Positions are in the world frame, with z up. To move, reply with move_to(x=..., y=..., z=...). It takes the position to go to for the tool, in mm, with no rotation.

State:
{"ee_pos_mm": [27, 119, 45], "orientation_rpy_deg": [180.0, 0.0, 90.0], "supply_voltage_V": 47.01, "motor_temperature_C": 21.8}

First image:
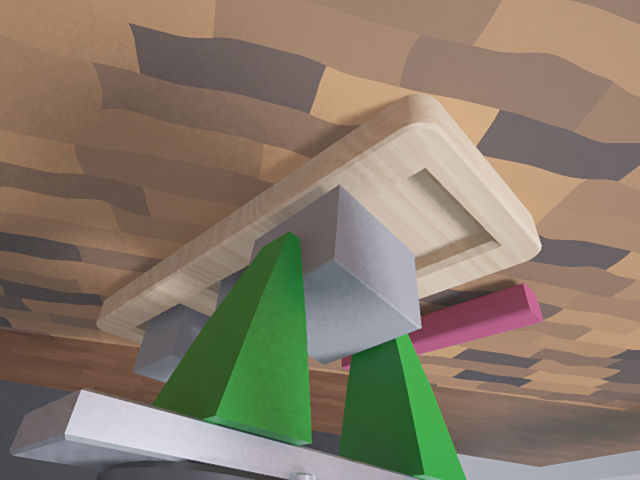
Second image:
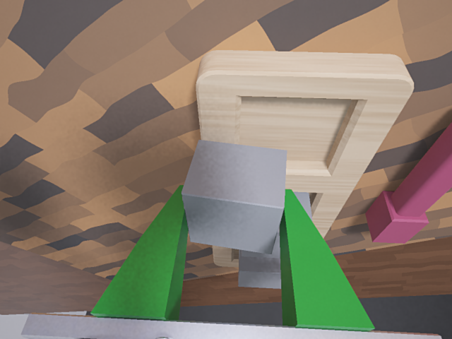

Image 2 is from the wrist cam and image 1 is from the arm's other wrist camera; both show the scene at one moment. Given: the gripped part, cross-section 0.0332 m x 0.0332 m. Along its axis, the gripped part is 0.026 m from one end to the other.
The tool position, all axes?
[27, 119, 45]

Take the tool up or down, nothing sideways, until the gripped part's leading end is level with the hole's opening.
move_to(x=27, y=119, z=37)

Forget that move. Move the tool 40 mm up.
move_to(x=27, y=119, z=85)
